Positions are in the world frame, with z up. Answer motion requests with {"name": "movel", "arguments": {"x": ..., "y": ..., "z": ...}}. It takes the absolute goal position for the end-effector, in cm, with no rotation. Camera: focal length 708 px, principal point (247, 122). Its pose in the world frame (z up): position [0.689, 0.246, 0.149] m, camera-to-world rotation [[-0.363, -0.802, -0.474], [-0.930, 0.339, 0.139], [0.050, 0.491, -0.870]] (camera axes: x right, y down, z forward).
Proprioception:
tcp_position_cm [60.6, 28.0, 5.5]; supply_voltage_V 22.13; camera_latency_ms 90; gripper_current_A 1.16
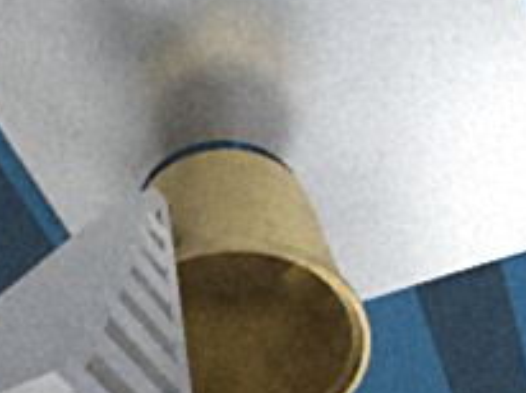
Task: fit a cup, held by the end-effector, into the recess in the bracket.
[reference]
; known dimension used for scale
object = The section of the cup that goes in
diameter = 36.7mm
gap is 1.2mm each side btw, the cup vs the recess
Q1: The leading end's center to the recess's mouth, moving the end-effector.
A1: {"name": "movel", "arguments": {"x": 59.6, "y": 28.4, "z": 3.5}}

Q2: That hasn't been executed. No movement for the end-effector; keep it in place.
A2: {"name": "movel", "arguments": {"x": 60.6, "y": 28.0, "z": 5.5}}
